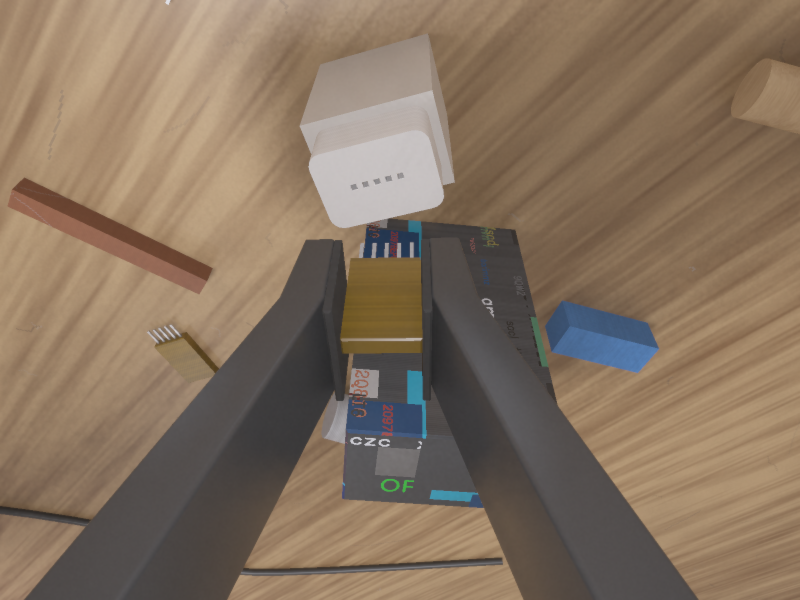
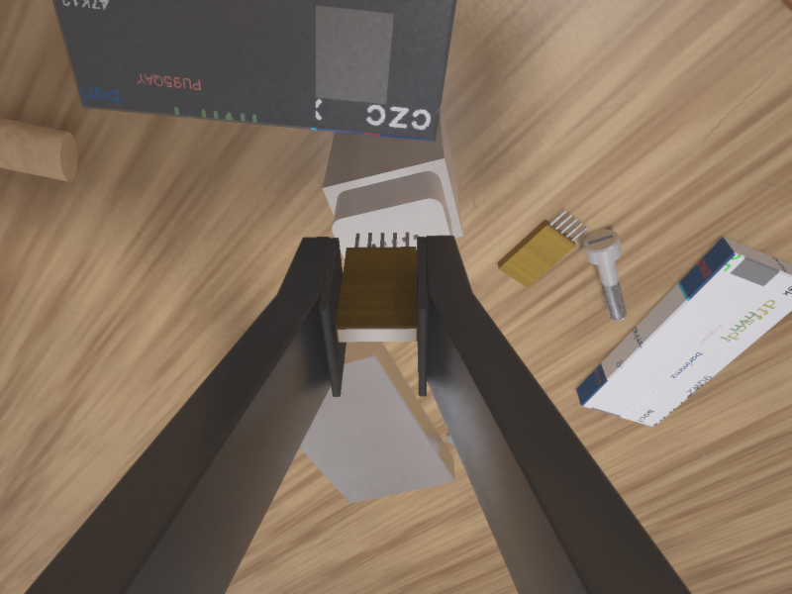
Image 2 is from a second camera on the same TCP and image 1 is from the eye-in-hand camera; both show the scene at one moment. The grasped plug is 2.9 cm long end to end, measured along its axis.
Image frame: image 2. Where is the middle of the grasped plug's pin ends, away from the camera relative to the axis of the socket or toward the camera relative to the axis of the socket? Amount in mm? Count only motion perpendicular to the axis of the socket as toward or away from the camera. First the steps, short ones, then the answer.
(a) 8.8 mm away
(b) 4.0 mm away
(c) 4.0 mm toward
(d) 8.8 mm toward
Image 2: tip at [382, 234], socket at [394, 242]
Image 1: tip at [387, 244], socket at [377, 181]
Let g be the gap along the axis, d the offset away from image 2's camera, and s the offset to the right in image 2
s ≈ -2.6 mm
In image 2 it looks -1.5 mm out along the axis: 0.58 g + 0.81 d + 0.01 s = -1.5
In image 1 it looks 12.4 mm out along the axis: 0.5 g - 0.87 d + 0.05 s = 12.4
Solving: g = 9.7 mm, d = -8.8 mm
So: d

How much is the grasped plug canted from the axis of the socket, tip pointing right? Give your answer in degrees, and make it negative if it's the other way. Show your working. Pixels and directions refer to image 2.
Tip at [382, 234]
20 mm back along its center line: [379, 298]
If it were straight, that would be at [379, 298]
The difference has a component of 0.0 px right
At about 5.57 px/mm, that's 0.0 / 5.57 = 0.0 mm
Its back end leans asin(0.0 / 20) = 0° that way
So: 0

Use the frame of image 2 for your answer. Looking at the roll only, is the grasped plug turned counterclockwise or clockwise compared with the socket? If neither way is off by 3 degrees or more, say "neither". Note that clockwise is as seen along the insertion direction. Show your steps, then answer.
Across its tip, its midline runs from [356, 234] to [409, 233]
Matched to the socket, that would run from [357, 239] to [408, 228]
So it's rolled about 14° clockwise
So: clockwise
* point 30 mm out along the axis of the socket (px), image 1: [369, 271]
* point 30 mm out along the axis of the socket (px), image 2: [392, 334]
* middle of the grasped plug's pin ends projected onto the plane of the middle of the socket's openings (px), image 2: [384, 208]
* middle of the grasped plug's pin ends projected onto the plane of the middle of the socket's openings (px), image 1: [388, 218]
